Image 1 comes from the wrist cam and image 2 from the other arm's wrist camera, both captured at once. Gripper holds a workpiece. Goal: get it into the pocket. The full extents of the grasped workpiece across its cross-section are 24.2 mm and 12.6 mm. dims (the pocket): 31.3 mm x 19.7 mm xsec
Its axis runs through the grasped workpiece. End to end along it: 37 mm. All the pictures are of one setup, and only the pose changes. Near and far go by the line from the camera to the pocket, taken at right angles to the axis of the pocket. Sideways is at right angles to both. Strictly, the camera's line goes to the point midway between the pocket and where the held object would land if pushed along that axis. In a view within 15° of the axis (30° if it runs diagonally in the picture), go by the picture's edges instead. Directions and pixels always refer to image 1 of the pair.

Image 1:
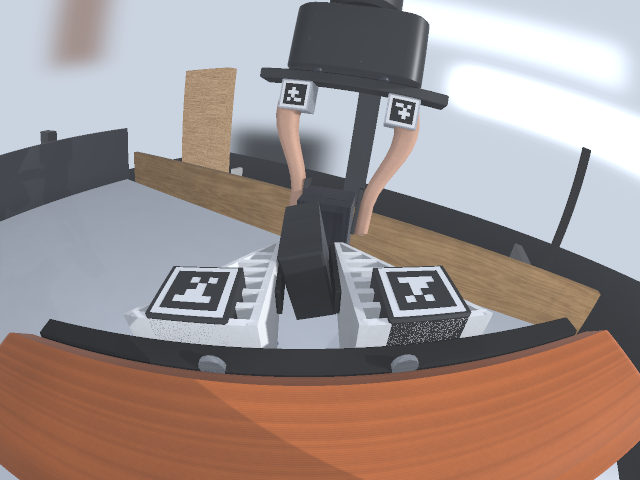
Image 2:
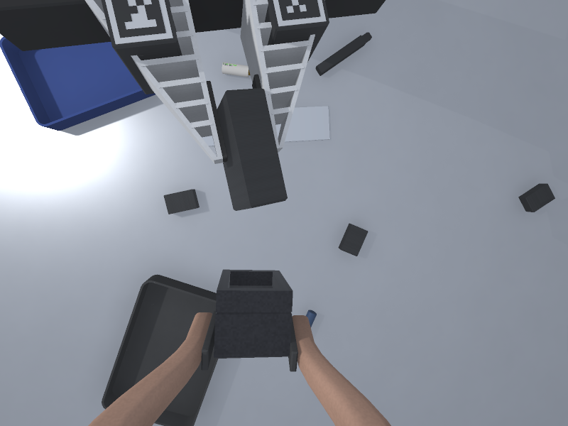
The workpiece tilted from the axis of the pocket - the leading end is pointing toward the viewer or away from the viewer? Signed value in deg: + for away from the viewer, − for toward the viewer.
+6

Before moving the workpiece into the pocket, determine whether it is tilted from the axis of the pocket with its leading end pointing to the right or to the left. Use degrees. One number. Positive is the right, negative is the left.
-14

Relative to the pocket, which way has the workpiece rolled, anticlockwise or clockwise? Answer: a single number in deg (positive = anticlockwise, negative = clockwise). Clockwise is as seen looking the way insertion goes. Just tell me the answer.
+14

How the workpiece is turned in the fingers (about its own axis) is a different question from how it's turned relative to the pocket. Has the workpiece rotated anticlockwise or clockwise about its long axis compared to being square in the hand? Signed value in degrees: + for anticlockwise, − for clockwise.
+11
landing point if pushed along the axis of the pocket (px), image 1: (324, 202)
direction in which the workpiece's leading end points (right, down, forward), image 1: [-0.02, -0.49, 0.87]

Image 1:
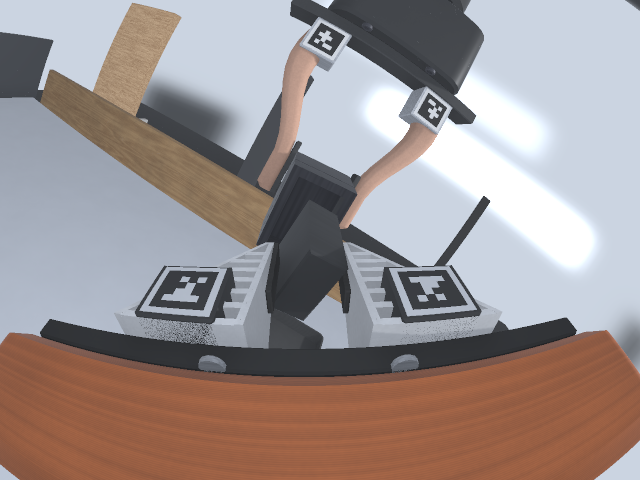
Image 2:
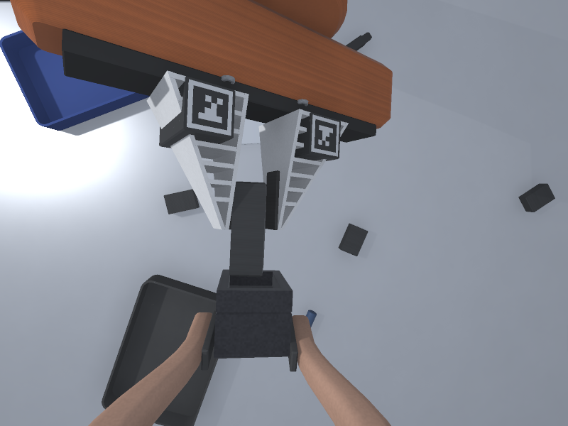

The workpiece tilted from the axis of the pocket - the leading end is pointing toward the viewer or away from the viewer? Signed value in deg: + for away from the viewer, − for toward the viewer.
0

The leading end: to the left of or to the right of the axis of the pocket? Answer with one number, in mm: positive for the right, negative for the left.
+1.0

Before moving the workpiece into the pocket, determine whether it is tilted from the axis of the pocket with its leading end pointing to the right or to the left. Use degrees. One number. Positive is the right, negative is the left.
0

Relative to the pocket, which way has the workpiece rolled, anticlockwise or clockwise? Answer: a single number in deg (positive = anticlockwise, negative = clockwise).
-6

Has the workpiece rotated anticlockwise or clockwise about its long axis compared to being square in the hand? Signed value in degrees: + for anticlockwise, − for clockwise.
-32
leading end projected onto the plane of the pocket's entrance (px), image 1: (306, 227)
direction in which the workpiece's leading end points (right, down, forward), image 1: [-0.02, -0.49, 0.87]
